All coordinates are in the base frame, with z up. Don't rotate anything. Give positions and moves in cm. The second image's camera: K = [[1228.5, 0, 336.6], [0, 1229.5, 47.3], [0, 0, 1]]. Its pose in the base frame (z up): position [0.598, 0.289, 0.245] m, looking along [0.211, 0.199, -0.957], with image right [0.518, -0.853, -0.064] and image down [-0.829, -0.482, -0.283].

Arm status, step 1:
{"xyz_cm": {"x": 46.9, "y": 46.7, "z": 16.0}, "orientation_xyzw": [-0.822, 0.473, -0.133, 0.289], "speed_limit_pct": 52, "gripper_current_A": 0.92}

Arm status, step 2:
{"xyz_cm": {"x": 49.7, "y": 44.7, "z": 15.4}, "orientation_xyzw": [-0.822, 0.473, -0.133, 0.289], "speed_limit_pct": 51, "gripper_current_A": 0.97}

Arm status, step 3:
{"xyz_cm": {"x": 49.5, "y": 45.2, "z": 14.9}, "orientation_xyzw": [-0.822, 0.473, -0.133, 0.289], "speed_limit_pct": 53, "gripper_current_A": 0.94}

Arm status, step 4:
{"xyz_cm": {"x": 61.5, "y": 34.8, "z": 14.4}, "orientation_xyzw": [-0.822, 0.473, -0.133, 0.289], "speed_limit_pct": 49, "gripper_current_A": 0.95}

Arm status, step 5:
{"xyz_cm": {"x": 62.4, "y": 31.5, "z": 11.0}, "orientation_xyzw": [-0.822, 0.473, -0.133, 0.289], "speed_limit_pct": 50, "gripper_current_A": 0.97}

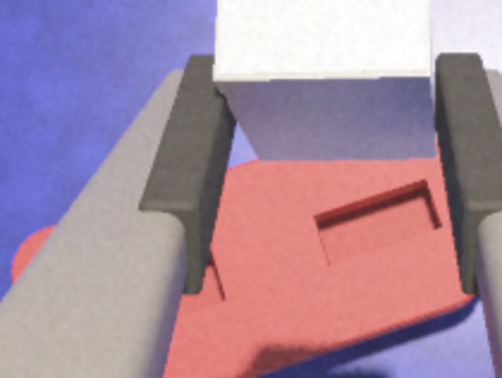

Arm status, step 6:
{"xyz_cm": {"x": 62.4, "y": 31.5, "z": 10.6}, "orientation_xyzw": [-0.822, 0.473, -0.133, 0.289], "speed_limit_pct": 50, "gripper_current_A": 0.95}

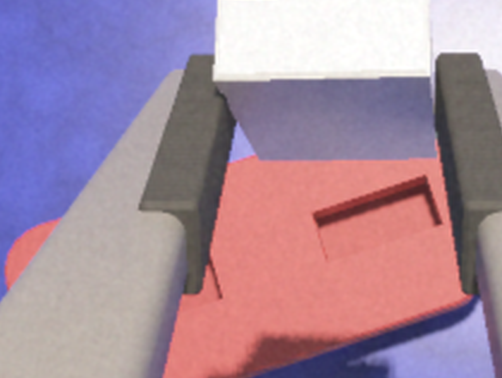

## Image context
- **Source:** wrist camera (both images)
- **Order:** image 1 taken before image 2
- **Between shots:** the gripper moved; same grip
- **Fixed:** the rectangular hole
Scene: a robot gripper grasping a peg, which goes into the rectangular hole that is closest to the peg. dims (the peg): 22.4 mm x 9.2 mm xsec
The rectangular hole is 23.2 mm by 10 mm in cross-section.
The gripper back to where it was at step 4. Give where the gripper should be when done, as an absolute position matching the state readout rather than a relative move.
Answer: {"x": 61.5, "y": 34.8, "z": 14.4}
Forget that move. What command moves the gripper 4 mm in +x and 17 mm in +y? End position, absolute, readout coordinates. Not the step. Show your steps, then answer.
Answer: Now at {"x": 62.4, "y": 31.5, "z": 10.6}
Move by {"x": 0.4, "y": 1.7, "z": 0.0}
x: 62.4 + 0.4 = 62.8
y: 31.5 + 1.7 = 33.2
z: 10.6 + 0.0 = 10.6
Final answer: {"x": 62.8, "y": 33.2, "z": 10.6}
